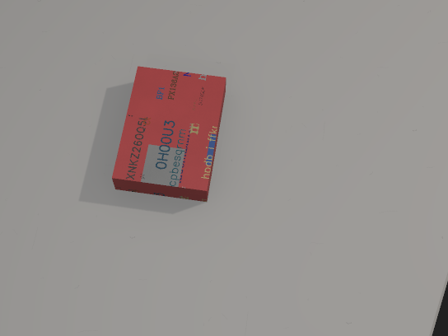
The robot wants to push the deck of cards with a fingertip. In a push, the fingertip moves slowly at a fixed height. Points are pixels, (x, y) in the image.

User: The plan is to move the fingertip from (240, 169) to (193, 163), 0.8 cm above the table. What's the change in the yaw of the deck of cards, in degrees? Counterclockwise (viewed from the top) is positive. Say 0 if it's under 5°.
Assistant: -9
